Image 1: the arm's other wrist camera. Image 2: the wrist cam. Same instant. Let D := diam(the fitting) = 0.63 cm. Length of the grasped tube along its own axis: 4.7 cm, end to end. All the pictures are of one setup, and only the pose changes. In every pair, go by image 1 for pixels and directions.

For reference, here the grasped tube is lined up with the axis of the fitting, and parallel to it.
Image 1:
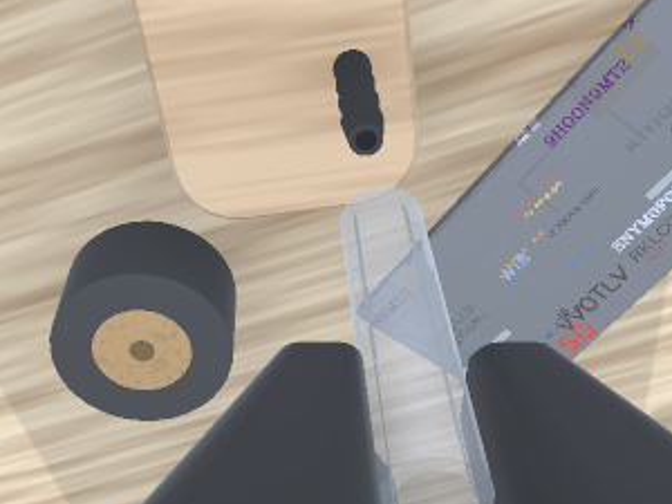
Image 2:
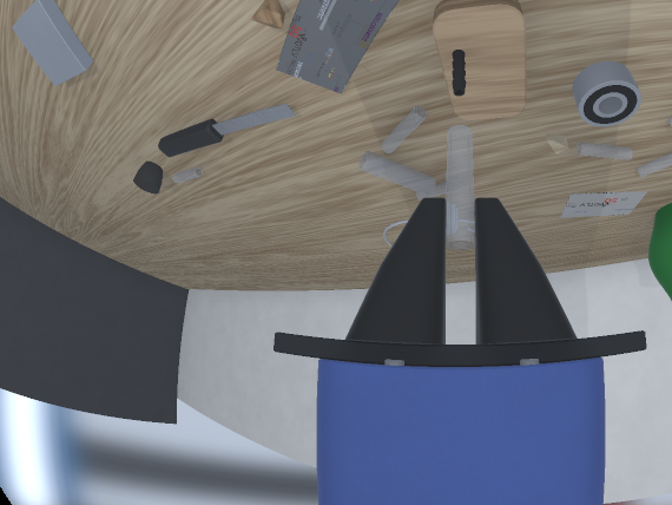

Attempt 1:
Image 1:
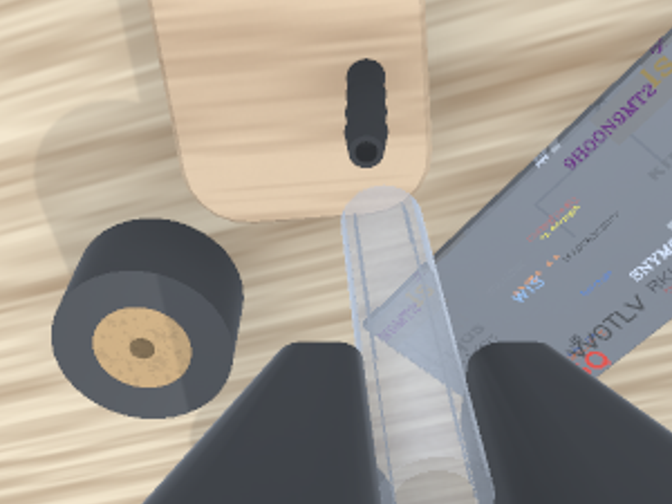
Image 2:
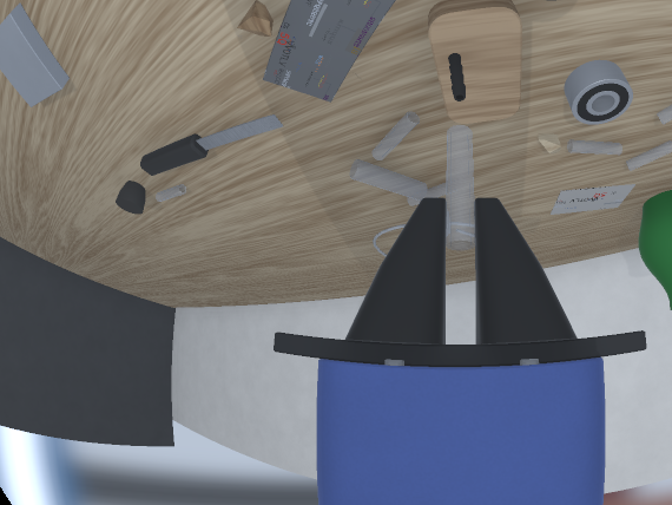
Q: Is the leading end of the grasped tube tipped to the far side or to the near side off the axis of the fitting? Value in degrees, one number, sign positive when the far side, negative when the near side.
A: 0
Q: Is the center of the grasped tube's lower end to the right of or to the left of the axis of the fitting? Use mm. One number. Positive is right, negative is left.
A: 1.8
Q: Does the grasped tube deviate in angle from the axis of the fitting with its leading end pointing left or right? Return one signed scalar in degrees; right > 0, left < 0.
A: -5
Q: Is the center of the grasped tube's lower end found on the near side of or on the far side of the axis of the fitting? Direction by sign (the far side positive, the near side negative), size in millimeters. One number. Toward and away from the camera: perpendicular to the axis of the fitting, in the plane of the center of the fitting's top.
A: -0.1
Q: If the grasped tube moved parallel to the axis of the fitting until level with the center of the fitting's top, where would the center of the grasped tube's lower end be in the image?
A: [379, 151]
